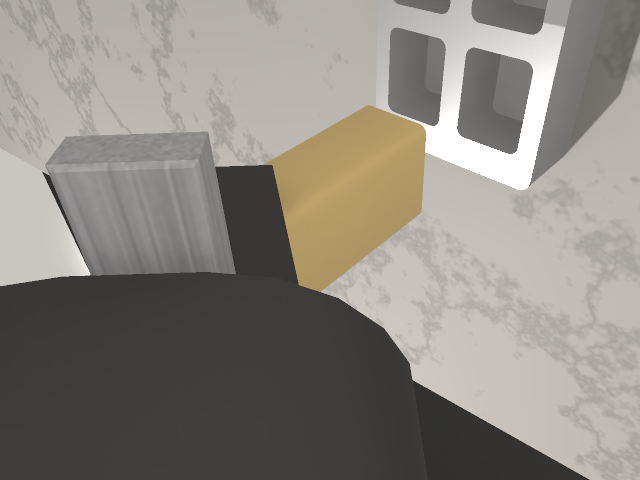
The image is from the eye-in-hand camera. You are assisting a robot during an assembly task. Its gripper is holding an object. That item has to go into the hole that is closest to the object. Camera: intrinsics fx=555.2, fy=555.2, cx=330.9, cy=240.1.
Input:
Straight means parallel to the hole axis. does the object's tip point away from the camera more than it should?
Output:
no

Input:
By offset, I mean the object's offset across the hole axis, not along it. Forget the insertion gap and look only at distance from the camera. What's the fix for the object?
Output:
Move it toward the camera.

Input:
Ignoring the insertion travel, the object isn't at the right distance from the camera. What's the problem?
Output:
It's too far from the camera.

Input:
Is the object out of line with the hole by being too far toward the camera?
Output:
No
